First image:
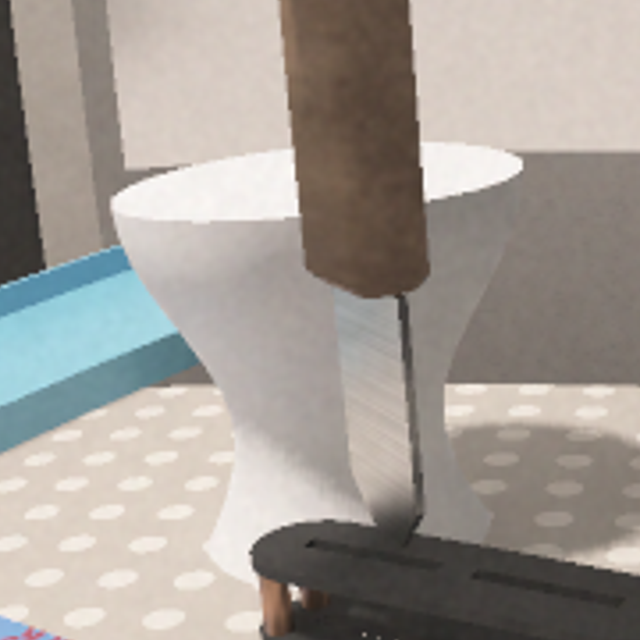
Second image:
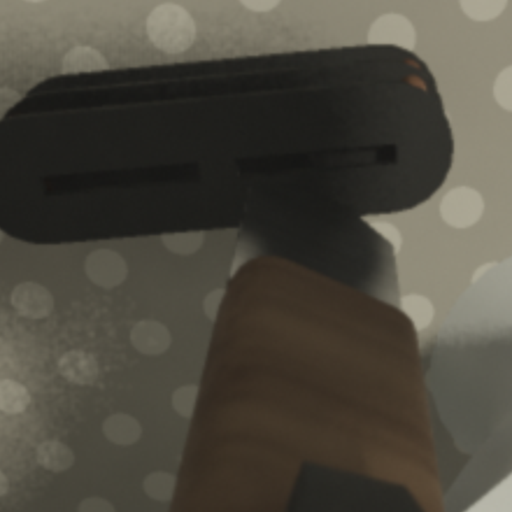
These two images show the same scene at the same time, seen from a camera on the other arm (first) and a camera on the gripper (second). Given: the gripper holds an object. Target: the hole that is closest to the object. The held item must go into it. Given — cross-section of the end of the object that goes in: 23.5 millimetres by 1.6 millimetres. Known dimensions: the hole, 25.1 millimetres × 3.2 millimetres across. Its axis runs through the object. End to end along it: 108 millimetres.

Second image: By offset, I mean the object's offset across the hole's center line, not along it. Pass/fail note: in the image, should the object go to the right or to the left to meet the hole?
To the left
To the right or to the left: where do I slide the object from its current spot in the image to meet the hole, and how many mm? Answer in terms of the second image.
To the left, 1.4 mm
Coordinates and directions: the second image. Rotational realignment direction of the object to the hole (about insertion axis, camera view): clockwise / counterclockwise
counterclockwise
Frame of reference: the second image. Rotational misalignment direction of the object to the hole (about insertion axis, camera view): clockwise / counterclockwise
clockwise
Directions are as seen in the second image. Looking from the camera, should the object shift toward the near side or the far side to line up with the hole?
Near side
